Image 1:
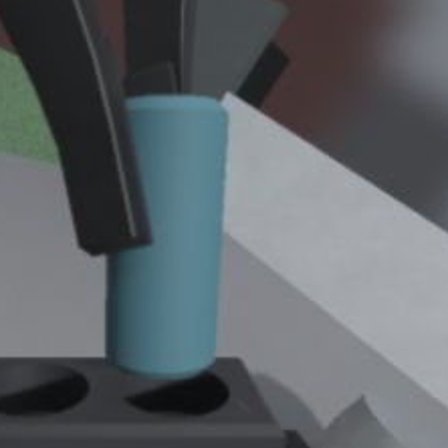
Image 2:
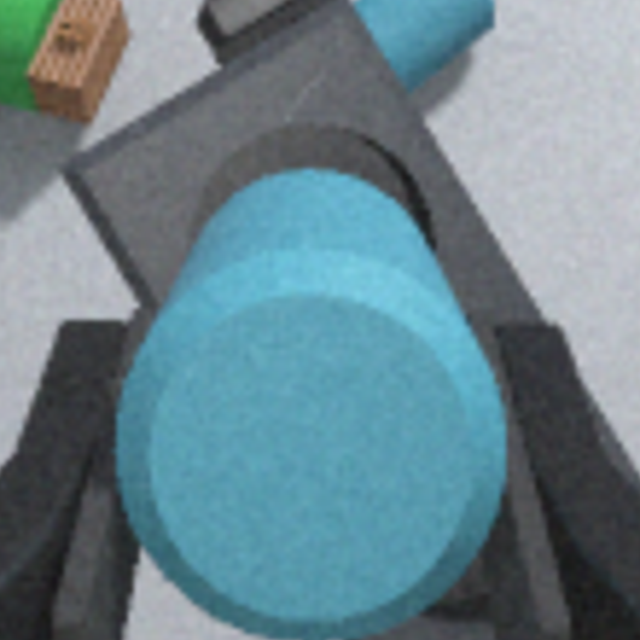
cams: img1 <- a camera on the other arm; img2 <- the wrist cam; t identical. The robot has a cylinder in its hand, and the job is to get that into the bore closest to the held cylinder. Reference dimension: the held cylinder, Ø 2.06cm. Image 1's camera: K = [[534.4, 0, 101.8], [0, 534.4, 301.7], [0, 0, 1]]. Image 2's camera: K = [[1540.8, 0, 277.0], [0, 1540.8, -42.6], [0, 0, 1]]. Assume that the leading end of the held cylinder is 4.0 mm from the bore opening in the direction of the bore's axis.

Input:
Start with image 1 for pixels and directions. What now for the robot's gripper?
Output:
Swing the cylinder's back end 6° closer to the camera, pivoting on its tip. Move the cylinder 2.8 mm right and 1.9 mm closer to the camera. Then slide it straight in.
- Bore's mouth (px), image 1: (173, 387)
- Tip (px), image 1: (159, 363)
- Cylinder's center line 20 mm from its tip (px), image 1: (162, 259)
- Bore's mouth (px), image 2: (312, 247)
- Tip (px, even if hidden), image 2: (310, 294)
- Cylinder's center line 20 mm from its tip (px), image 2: (310, 346)
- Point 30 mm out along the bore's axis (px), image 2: (356, 292)
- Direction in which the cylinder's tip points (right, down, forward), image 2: [0.02, 0.04, 1.00]
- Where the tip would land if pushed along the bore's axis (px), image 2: (306, 288)
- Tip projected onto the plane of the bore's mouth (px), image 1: (158, 382)
